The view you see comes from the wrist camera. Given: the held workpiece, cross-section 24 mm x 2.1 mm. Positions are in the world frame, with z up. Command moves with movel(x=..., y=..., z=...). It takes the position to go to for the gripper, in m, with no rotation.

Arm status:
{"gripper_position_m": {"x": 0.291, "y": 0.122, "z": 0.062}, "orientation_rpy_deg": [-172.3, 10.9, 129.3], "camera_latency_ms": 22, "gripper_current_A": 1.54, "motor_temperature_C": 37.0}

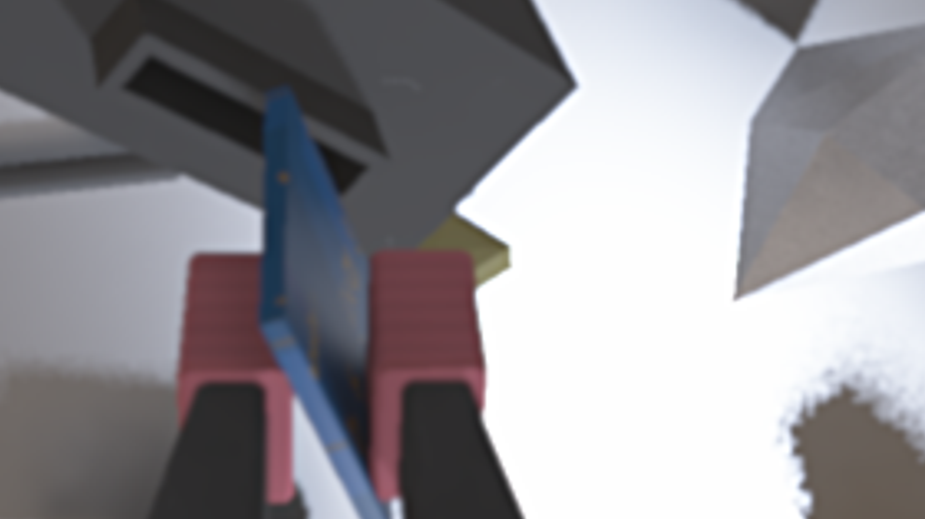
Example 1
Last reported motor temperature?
37.0 C
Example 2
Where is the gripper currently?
{"x": 0.291, "y": 0.122, "z": 0.062}
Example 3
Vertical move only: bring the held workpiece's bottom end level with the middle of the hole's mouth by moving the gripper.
movel(x=0.291, y=0.122, z=0.057)
